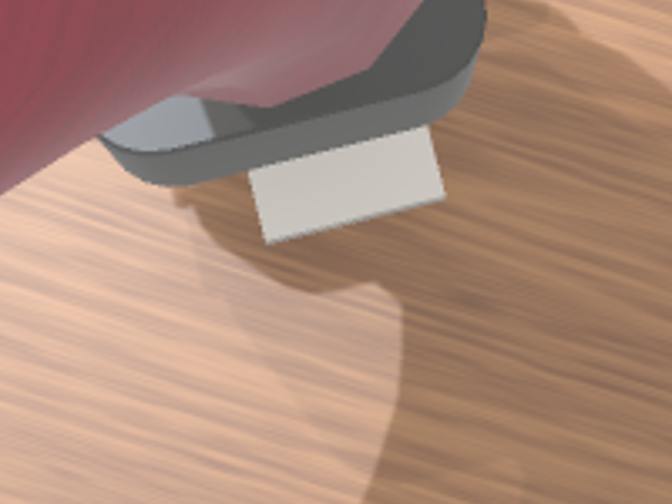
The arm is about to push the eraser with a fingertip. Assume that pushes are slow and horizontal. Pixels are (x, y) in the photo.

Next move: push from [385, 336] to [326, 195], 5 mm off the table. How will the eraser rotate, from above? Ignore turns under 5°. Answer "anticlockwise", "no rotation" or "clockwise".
clockwise
